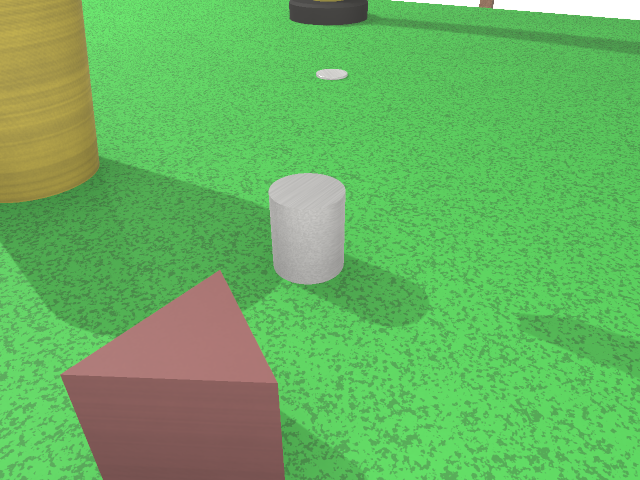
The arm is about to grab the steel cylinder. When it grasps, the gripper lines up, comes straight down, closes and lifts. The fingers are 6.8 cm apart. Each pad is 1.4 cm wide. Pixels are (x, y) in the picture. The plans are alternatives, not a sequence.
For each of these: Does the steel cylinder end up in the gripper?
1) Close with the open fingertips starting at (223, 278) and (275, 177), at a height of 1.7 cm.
No.
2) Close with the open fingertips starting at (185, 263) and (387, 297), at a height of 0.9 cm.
No.
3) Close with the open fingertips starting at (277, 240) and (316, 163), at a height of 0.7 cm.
No.
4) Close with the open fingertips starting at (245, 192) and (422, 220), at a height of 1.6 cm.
No.
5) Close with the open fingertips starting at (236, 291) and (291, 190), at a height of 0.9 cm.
No.
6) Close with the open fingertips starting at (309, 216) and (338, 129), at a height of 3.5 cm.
No.
